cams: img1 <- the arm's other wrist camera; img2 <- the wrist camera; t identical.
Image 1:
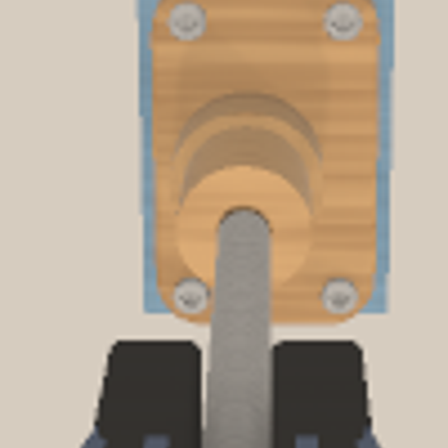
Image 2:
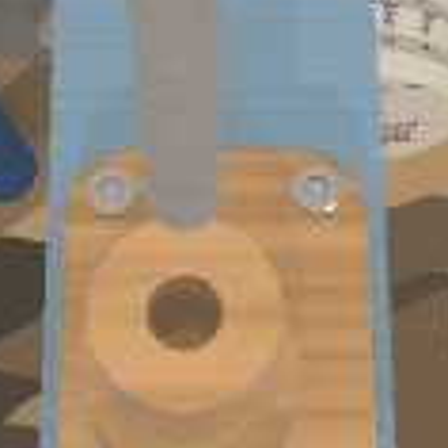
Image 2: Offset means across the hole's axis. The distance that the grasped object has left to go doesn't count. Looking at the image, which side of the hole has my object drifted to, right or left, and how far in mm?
Right, 1 mm
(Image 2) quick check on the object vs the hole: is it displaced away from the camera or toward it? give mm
away from the camera, 5 mm
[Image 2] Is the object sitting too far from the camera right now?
Yes
